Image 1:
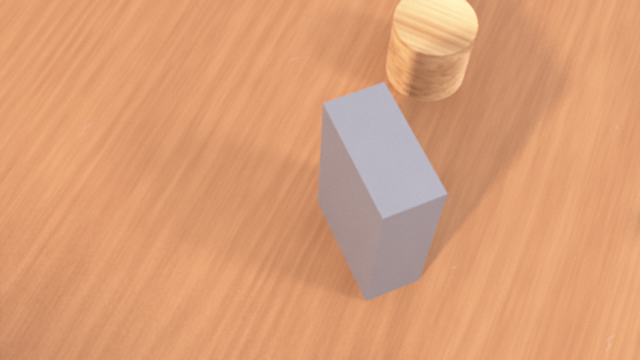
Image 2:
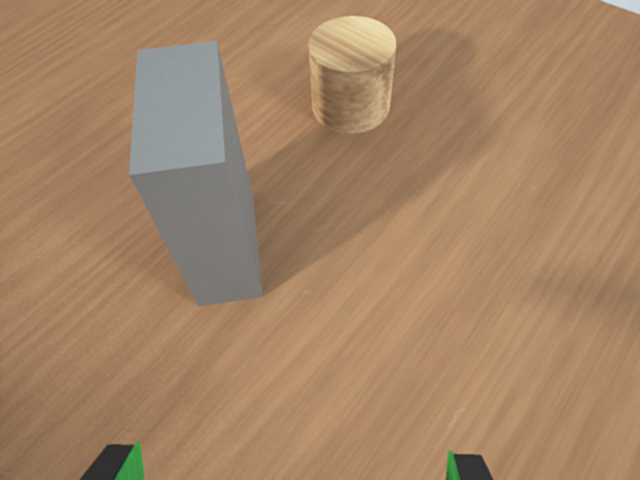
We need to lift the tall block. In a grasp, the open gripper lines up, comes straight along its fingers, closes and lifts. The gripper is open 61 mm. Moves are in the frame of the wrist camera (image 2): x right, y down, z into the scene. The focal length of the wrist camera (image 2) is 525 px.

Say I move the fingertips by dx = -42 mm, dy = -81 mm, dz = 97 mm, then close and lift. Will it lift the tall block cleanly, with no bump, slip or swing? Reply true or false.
true
